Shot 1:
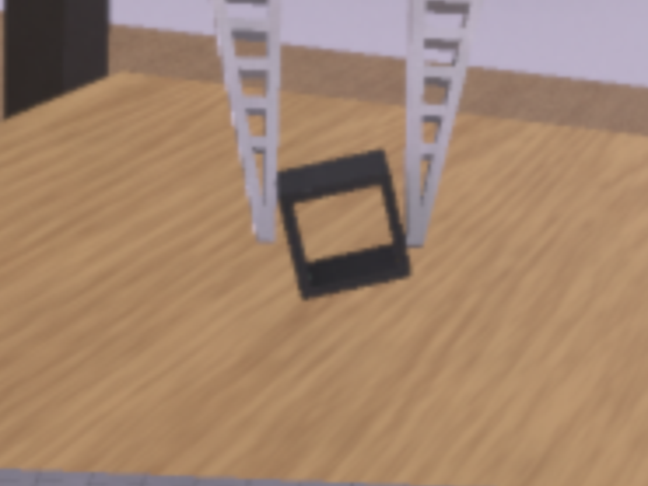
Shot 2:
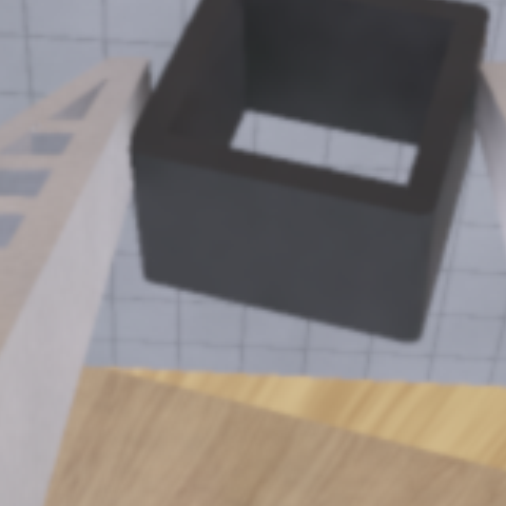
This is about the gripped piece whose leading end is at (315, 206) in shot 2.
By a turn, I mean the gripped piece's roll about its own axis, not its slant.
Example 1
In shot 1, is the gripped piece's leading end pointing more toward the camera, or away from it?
Toward
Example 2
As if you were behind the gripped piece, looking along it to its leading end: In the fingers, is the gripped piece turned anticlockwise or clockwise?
Clockwise
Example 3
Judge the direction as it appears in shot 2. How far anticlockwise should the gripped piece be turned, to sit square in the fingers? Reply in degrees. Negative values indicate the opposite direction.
+15
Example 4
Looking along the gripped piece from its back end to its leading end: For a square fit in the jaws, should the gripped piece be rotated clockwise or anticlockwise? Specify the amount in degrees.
Anticlockwise, 15 deg
